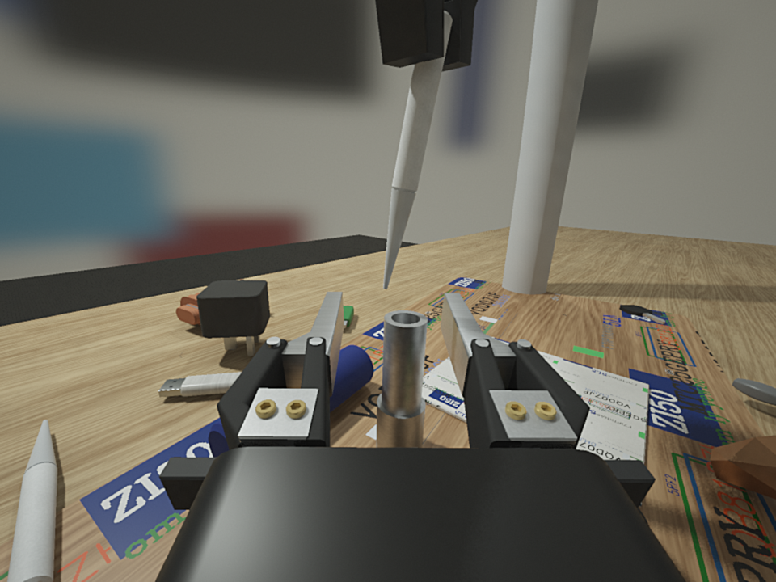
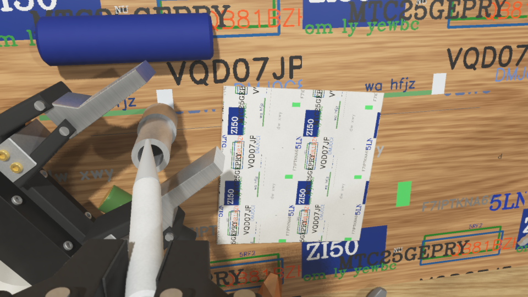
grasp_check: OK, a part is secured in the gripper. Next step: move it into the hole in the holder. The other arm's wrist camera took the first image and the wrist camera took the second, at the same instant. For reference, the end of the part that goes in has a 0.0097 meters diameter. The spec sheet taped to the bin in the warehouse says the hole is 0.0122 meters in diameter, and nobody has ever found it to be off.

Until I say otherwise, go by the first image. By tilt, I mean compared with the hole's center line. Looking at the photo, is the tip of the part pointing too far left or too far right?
It's pointing too far left.
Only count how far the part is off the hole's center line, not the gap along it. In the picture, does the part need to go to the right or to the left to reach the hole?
It needs to go to the right.
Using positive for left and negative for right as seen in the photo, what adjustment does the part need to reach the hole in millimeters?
-9 mm
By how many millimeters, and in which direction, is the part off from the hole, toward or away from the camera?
6 mm away from the camera
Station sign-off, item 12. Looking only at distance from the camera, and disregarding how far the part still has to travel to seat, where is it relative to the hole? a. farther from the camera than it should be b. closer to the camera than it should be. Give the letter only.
a
